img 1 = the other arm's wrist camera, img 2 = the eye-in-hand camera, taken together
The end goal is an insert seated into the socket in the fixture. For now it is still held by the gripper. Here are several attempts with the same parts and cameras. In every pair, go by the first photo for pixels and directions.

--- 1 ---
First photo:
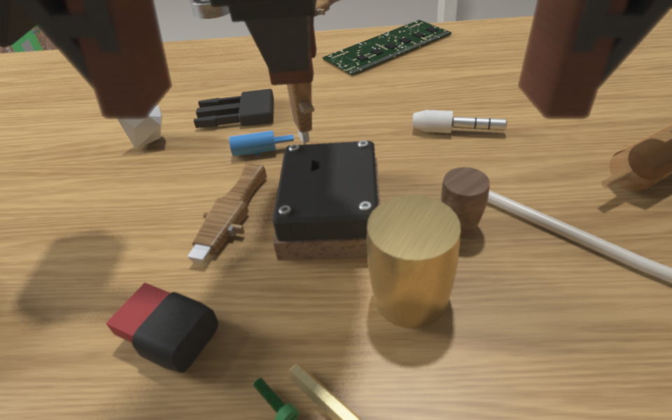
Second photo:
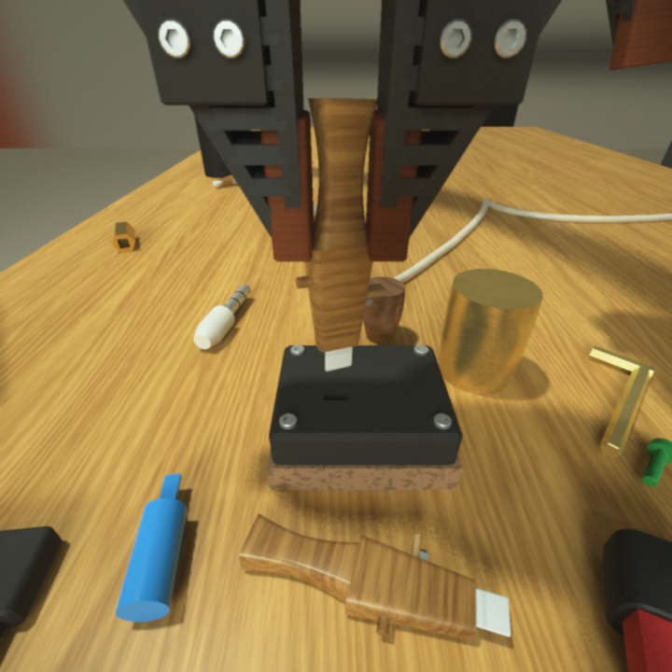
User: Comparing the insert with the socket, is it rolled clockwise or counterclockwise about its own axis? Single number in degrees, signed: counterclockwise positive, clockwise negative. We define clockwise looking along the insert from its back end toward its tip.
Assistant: 21.0
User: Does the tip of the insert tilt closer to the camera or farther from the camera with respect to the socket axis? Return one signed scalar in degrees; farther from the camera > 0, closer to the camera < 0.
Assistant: 1.3
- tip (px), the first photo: [304, 139]
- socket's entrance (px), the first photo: [315, 165]
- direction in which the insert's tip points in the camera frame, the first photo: [0.04, 0.72, 0.69]

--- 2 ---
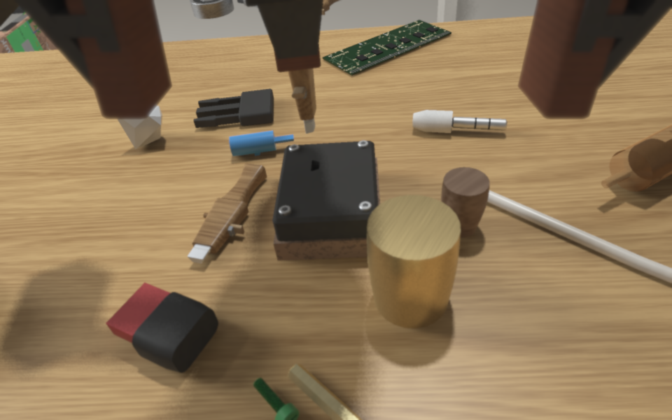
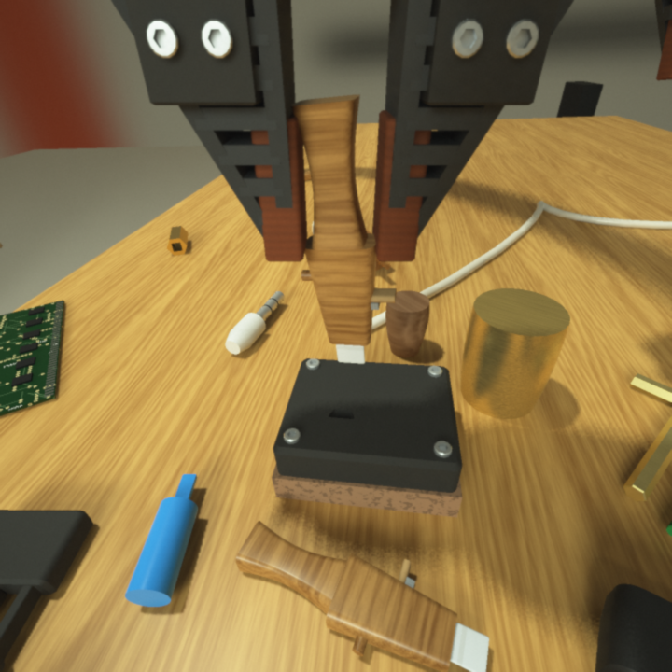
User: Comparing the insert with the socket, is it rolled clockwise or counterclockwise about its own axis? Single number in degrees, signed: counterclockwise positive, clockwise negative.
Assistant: -4.3
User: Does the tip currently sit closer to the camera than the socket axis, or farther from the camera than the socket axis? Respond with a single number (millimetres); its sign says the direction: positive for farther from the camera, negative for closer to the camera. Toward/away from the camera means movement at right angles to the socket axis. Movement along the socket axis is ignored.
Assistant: -3.9
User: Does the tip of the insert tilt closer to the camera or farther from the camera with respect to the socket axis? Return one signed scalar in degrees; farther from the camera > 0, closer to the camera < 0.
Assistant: -3.3
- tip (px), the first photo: [310, 129]
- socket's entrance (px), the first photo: [315, 165]
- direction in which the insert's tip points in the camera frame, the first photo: [0.10, 0.77, 0.64]
